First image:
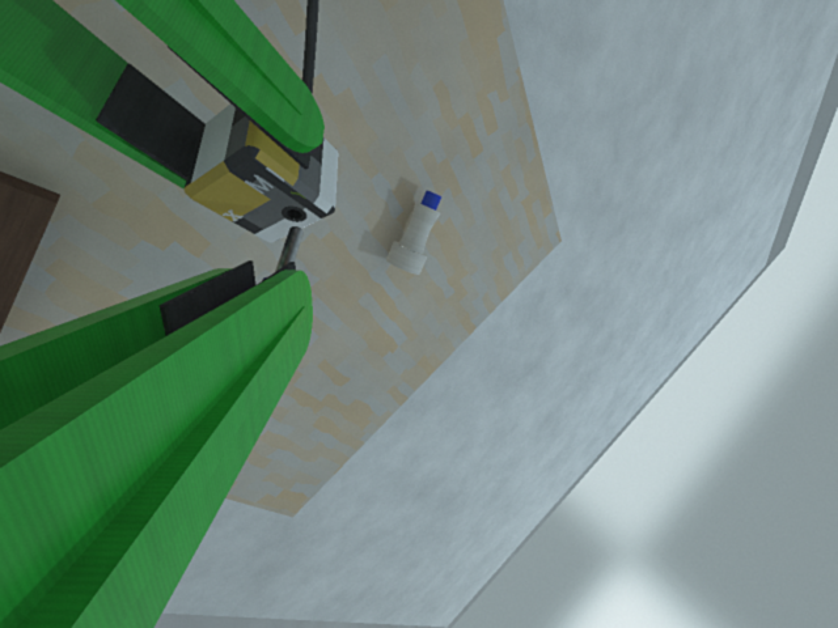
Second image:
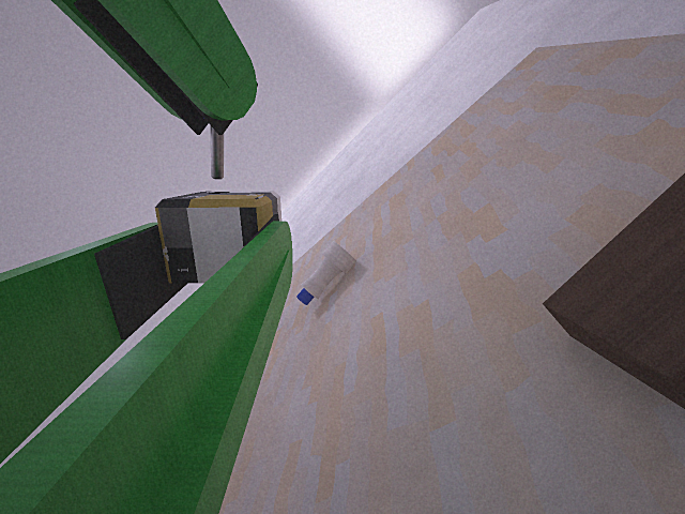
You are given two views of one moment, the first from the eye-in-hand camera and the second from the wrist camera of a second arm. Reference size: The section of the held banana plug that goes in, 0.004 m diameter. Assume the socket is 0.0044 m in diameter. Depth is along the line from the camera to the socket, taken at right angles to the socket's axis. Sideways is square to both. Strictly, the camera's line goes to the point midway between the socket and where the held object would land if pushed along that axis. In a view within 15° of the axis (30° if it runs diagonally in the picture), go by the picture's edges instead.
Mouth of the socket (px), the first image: (294, 214)
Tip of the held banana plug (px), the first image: (297, 229)
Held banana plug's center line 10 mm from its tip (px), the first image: (287, 259)
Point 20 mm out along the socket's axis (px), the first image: (287, 275)
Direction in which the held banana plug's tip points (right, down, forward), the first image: [0.15, -0.91, 0.39]
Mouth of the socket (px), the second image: (218, 192)
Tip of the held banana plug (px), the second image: (217, 178)
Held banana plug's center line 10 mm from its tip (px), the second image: (217, 147)
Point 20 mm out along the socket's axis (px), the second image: (210, 127)
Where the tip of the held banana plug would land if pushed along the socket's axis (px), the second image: (219, 192)
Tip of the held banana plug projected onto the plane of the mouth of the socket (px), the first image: (298, 216)
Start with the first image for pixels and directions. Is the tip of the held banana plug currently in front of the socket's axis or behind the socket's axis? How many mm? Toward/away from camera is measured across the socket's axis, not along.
Behind, 0.6 mm
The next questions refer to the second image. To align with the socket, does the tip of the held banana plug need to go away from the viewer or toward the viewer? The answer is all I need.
Toward
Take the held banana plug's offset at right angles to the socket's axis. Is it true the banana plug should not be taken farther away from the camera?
Yes
